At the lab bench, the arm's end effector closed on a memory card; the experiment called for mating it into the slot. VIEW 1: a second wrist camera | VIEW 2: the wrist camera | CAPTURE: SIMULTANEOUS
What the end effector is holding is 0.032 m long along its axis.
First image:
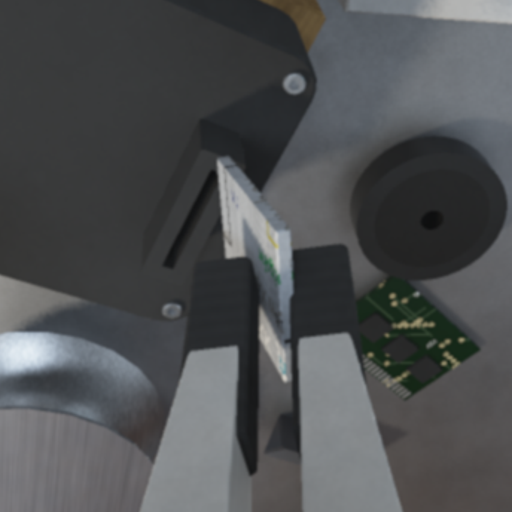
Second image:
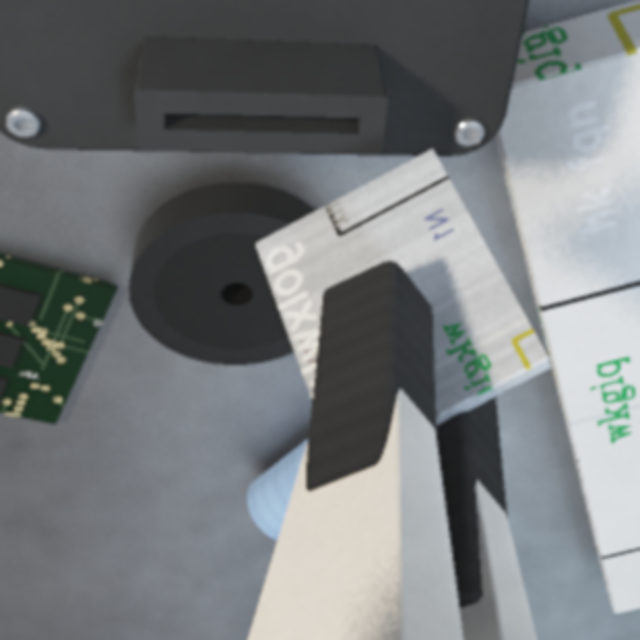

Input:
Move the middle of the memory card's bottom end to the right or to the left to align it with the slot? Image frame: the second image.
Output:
Left

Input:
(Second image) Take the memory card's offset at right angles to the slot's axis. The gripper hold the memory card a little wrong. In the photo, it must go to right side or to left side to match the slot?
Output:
Left side

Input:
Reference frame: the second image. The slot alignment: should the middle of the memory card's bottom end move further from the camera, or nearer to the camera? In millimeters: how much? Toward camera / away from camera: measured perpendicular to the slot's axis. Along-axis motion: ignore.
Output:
Nearer, 4 mm

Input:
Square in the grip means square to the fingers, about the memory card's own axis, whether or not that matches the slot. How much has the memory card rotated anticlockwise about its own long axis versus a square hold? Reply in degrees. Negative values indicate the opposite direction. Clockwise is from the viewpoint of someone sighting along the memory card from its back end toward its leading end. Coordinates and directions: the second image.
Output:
-6.5

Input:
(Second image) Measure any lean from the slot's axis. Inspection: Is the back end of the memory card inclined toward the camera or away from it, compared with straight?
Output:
The back end is inclined 7.8° away from the camera.

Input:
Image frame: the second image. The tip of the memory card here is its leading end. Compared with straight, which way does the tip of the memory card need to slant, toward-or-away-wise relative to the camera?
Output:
Away from the camera

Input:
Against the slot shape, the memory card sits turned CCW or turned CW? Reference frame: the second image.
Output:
CCW

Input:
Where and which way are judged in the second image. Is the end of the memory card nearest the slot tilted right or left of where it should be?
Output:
left

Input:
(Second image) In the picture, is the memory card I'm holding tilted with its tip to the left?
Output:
Yes
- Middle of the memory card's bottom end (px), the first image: (228, 221)
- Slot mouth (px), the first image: (191, 221)
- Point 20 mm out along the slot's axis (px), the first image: (192, 286)
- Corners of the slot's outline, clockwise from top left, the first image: (211, 169), (223, 173), (173, 269), (161, 265)
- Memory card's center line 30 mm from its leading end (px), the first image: (283, 302)
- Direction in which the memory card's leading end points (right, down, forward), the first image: [-0.31, -0.34, 0.89]
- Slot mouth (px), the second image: (262, 123)
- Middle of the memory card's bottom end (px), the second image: (346, 200)
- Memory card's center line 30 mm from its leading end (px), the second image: (438, 402)
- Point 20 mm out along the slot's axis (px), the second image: (264, 226)
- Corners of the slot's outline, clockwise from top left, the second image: (163, 113), (360, 117), (358, 134), (163, 129)
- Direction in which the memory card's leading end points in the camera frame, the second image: [-0.35, -0.70, 0.62]
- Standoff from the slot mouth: 12 mm
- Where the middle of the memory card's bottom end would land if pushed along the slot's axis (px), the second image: (339, 142)
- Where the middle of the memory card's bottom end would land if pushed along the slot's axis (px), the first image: (224, 185)
